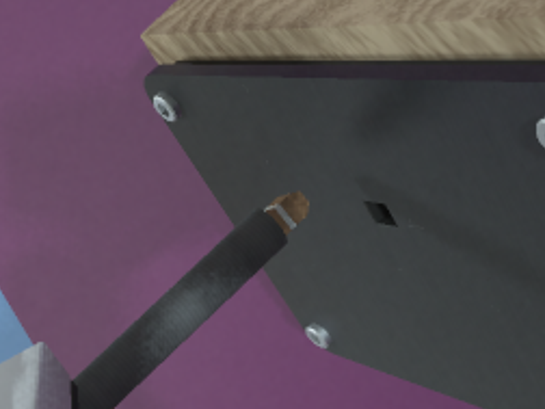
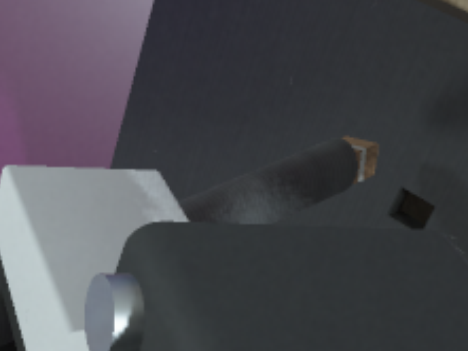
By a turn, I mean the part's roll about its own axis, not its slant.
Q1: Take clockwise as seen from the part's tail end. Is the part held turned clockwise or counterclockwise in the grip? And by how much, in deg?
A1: 18 deg counterclockwise
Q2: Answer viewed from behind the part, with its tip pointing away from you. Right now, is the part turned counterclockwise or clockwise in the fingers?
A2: counterclockwise
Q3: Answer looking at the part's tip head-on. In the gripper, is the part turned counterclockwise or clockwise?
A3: clockwise
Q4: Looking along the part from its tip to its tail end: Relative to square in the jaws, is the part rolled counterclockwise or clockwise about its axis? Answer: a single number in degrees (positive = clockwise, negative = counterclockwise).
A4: 18
